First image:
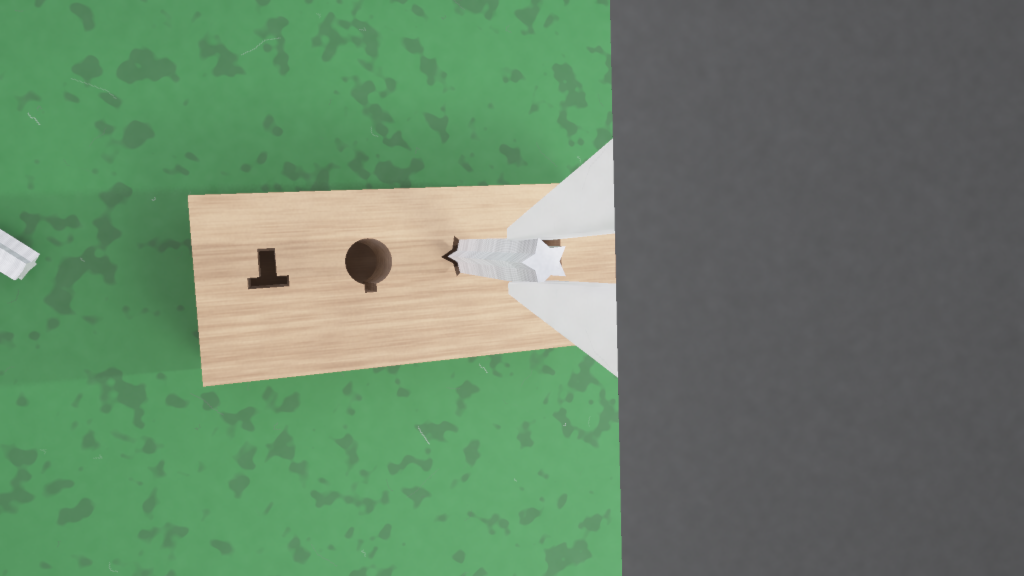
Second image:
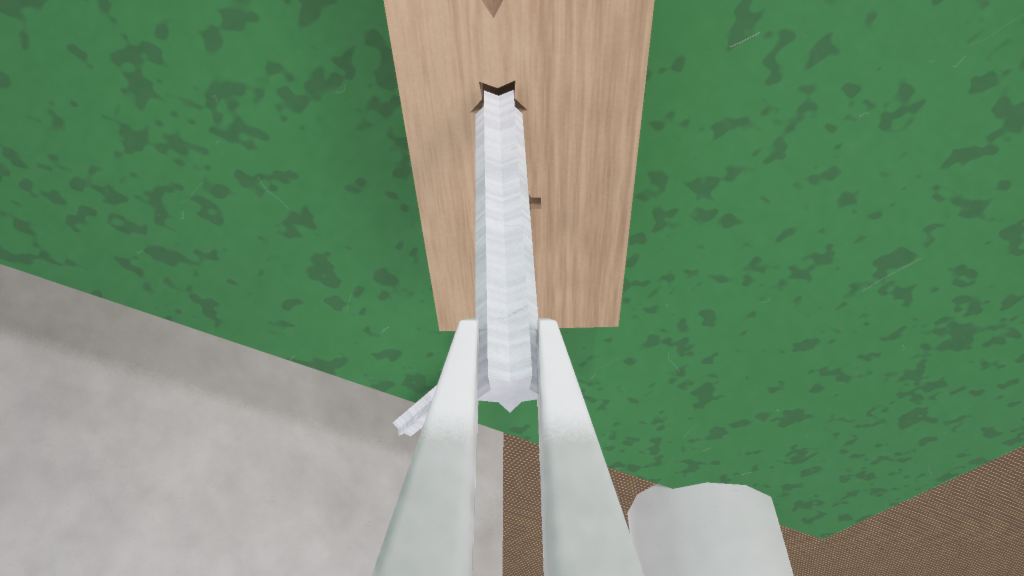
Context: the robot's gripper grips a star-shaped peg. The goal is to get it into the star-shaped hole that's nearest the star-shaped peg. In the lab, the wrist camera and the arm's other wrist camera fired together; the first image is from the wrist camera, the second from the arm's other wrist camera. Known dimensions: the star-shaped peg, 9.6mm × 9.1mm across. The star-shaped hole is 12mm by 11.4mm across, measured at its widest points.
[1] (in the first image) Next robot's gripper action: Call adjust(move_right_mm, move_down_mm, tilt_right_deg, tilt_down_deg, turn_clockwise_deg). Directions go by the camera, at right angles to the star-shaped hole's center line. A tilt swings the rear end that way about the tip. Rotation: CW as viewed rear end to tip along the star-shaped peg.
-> adjust(-0.3, -0.1, 2, -2, -2)
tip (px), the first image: (465, 255)
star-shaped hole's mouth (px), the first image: (461, 255)
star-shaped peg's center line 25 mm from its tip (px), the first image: (487, 257)
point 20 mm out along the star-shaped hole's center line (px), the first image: (481, 254)
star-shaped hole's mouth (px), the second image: (498, 103)
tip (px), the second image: (498, 107)
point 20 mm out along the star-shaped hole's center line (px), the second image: (497, 160)
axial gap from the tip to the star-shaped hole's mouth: 2.3 mm
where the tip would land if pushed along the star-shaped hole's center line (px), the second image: (498, 101)
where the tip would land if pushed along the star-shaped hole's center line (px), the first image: (462, 256)
